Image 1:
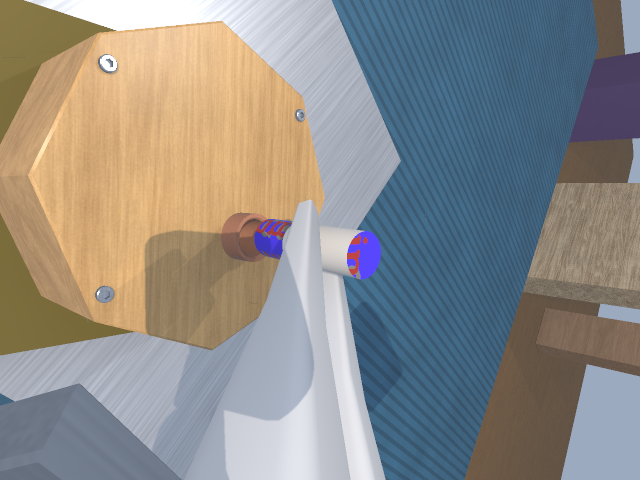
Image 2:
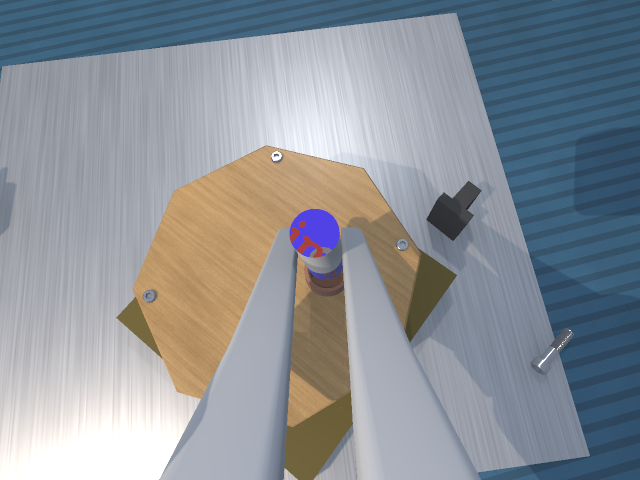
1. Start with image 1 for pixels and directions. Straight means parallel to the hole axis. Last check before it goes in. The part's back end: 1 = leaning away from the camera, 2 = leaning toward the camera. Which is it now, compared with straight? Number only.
2

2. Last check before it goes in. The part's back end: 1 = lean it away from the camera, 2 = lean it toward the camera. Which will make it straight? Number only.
1

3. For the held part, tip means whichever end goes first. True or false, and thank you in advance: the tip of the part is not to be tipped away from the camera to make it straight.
True

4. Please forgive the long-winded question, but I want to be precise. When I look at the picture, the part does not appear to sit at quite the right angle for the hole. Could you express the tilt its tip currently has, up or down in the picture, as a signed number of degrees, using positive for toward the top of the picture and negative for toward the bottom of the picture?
+2°

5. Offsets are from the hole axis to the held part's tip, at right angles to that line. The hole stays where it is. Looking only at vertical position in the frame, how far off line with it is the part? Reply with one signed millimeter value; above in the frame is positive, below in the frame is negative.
+1 mm
